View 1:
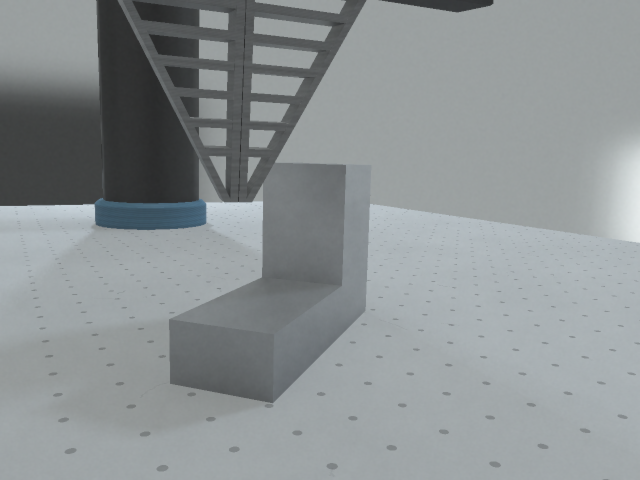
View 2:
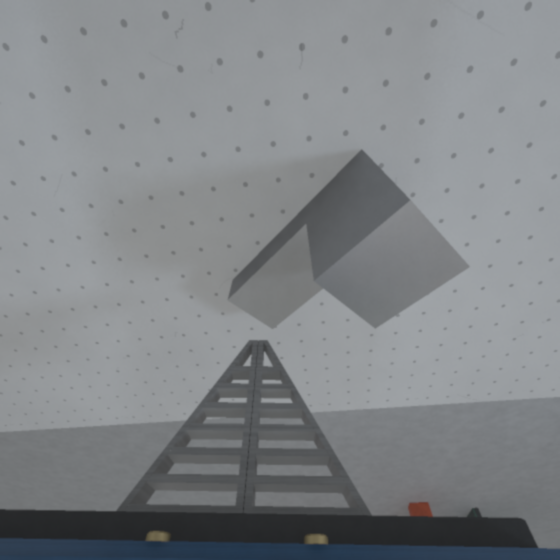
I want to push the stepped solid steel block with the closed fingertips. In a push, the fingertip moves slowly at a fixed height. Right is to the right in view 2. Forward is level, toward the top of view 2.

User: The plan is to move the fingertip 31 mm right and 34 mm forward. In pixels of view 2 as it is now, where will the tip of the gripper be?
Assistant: [348, 274]

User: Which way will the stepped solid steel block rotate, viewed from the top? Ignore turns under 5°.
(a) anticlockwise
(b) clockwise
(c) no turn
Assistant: c

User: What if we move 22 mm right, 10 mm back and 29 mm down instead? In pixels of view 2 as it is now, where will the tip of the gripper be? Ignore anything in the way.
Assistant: [309, 313]

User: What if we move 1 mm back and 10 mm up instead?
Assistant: [256, 366]
